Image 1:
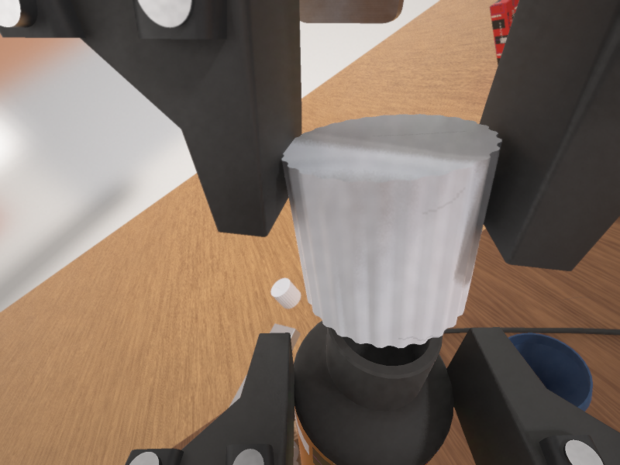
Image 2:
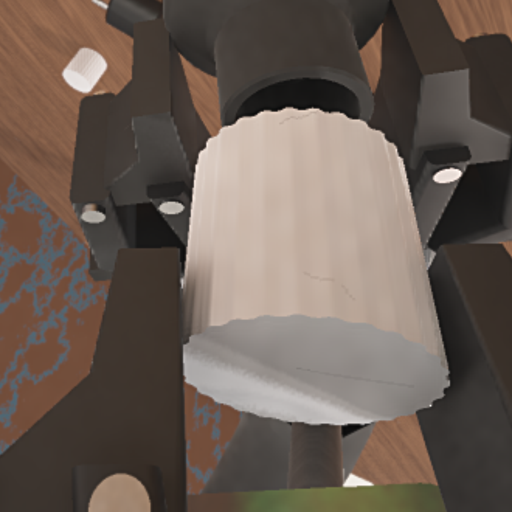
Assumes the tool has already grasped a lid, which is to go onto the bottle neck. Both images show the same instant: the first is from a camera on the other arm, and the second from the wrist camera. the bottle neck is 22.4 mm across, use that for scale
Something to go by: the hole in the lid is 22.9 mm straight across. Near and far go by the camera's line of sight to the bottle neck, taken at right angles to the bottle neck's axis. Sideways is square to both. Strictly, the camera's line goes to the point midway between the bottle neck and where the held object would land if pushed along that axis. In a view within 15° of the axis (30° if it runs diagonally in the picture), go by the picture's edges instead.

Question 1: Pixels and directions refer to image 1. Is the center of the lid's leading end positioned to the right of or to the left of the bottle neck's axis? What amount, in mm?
Left, 1.9 mm
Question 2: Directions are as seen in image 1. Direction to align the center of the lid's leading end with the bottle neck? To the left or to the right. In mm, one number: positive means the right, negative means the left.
1.9
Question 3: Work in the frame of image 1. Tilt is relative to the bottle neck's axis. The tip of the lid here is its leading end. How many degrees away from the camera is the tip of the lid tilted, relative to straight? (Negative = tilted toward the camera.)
-4°
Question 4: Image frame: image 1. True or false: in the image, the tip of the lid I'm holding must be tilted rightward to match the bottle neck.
False
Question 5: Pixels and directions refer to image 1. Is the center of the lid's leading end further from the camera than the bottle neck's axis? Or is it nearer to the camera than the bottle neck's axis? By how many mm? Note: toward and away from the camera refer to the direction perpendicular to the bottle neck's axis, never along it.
Further, 0.4 mm
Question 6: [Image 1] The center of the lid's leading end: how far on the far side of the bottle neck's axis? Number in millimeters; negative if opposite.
0.4
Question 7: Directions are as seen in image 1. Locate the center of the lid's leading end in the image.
x=381, y=281
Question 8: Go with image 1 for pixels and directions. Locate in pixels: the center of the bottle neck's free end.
x=383, y=320
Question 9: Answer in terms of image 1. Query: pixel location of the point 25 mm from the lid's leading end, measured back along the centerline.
x=382, y=143
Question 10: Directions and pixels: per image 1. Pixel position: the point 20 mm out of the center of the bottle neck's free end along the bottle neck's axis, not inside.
x=401, y=247
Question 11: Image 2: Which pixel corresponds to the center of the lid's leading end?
x=296, y=178
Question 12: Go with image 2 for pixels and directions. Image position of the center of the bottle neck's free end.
x=296, y=118
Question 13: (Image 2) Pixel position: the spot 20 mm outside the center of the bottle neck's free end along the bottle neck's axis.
x=322, y=246
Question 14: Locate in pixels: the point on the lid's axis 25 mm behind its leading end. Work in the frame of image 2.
x=306, y=371
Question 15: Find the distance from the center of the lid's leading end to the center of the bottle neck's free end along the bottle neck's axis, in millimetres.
10.6 mm
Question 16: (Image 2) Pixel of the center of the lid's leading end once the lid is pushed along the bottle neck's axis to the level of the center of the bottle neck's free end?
x=285, y=115
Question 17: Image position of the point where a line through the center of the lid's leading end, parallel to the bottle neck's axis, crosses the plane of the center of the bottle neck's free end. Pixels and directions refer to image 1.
x=374, y=316
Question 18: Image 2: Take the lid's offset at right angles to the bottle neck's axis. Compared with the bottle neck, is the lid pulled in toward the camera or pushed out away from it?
Pulled in
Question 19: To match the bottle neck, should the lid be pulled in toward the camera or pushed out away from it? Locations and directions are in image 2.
Pushed out
